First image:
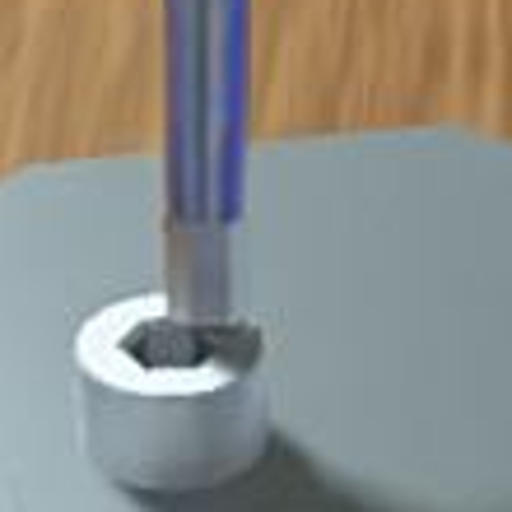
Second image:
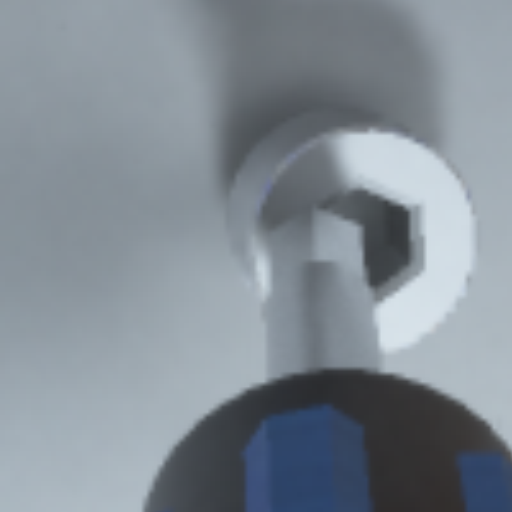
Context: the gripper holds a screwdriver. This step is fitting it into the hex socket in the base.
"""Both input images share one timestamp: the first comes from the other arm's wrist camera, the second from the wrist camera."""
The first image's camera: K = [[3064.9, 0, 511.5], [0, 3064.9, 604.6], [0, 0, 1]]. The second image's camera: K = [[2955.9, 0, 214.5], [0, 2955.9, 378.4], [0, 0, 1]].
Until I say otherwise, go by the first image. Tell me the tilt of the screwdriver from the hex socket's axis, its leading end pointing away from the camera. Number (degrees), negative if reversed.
-16

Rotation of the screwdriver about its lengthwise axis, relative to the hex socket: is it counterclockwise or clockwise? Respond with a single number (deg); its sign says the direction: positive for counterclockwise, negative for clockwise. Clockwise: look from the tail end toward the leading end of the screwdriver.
+1

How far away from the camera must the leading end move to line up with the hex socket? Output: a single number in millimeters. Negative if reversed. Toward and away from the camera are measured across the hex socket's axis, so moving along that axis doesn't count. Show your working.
The first image: leading end at x=206, y=321, hex socket at x=170, y=343
The second image: leading end at x=315, y=251, hex socket at x=365, y=243
Let g be the gap along the axis, d the offset away from the first image's camera, and s the offset to the right in the first image
s ≈ 3.3 mm
In the first image it looks 1.9 mm out along the axis: 0.84 g + 0.55 d = 1.9
In the second image it looks 2.8 mm across the axis (down is positive): 0.97 d + 0.25 s = 2.8
Solving: g = 0.9 mm, d = 2.0 mm
Final answer: -2.0

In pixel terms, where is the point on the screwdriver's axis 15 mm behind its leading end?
x=206, y=158

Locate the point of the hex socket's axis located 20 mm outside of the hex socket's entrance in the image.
x=164, y=148

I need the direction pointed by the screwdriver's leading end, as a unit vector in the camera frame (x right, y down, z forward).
[-0.04, 0.93, 0.37]

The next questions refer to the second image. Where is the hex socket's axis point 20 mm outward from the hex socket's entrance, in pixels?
x=427, y=297

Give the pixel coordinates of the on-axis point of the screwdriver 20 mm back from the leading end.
x=325, y=375

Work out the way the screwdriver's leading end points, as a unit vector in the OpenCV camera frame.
[0.00, -0.45, 0.89]

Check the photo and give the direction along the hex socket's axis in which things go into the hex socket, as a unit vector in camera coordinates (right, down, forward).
[-0.16, -0.22, 0.96]

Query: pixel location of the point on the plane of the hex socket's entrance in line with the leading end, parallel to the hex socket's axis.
x=312, y=248

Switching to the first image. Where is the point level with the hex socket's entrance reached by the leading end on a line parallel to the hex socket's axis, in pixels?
x=207, y=330
